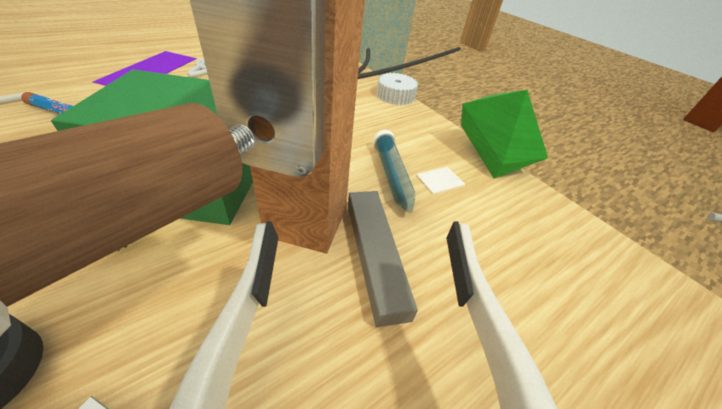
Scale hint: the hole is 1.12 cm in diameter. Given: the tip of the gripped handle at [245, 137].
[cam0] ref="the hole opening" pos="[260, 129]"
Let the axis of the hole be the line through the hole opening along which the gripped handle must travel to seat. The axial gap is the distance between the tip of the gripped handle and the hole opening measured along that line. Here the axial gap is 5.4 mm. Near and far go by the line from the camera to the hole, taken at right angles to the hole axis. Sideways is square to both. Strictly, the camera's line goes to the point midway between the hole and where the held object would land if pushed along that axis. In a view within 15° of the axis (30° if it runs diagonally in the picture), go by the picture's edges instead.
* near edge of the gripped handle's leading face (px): [251, 130]
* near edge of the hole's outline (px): [267, 122]
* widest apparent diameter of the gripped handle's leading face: 27 px
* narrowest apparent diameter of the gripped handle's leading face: 16 px
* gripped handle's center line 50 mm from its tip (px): [99, 189]
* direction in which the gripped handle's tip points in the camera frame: [0.47, -0.43, 0.77]
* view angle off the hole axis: 43°
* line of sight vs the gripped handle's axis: 50°
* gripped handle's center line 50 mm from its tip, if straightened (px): [150, 232]

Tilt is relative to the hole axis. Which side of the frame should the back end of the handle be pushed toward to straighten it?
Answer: Right

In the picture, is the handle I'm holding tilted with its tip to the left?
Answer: No

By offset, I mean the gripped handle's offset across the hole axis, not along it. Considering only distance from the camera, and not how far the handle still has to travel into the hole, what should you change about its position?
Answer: Move it closer to the camera

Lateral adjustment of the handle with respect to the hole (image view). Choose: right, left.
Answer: Right

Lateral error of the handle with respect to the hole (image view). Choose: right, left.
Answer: Left
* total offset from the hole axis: 3.7 mm
